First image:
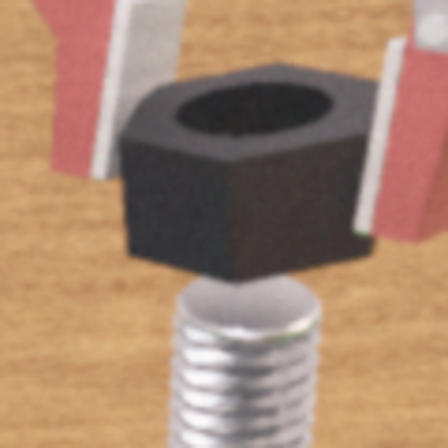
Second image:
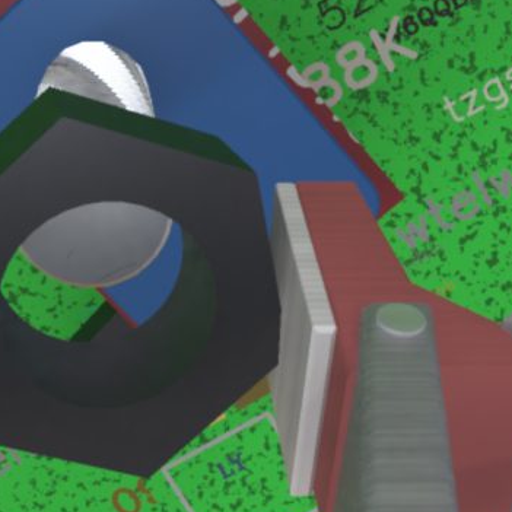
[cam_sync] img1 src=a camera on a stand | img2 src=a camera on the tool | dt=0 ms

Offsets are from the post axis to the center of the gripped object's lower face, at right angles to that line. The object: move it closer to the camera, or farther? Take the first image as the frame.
Closer
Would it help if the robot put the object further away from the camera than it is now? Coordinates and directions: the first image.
No
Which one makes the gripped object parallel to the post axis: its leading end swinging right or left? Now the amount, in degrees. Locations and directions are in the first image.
6 degrees left
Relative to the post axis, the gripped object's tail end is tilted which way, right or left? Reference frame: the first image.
left
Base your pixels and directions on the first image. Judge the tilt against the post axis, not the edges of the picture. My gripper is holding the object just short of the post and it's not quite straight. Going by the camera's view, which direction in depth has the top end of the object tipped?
Away from the camera
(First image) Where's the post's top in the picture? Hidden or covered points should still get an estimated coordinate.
(248, 300)
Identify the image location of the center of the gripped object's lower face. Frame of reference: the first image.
(259, 230)
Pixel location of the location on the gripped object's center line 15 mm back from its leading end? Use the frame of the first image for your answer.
(255, 141)
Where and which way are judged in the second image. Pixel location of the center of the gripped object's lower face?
(88, 253)
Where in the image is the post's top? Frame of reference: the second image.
(90, 209)
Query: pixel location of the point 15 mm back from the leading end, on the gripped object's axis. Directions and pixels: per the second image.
(102, 292)
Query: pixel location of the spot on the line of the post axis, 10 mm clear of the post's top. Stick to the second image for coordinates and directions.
(89, 230)
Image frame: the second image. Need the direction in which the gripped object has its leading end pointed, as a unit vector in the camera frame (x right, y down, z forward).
[-0.14, -0.31, 0.94]
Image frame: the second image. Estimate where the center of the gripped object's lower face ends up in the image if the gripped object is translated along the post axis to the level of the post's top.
(89, 228)
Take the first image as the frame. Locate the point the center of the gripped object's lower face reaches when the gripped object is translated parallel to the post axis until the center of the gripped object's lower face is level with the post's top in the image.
(255, 294)
